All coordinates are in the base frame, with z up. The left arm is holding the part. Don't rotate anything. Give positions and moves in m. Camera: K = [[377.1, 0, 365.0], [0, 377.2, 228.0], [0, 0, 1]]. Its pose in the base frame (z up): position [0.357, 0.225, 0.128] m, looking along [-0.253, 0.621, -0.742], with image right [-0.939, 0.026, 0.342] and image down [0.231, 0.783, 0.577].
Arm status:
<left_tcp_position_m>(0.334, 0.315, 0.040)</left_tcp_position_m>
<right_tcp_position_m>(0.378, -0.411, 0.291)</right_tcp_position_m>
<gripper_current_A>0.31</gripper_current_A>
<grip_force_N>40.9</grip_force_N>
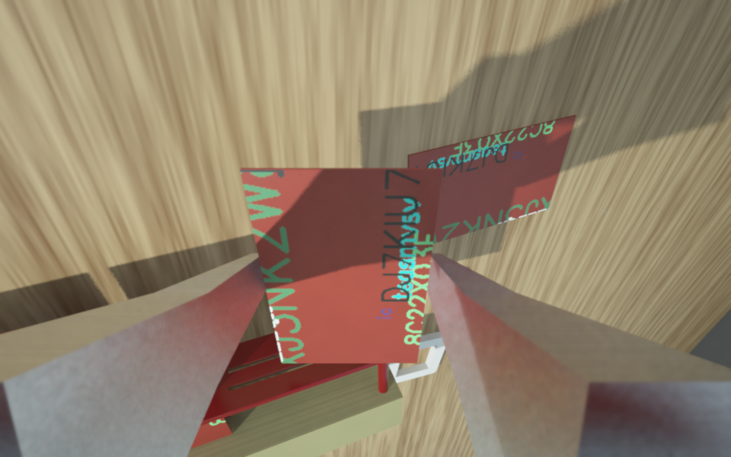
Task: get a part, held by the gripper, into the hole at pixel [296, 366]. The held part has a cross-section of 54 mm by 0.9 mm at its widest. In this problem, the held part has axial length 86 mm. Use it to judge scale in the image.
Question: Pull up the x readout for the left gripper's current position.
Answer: 0.334

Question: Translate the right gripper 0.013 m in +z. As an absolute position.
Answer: (0.378, -0.411, 0.304)
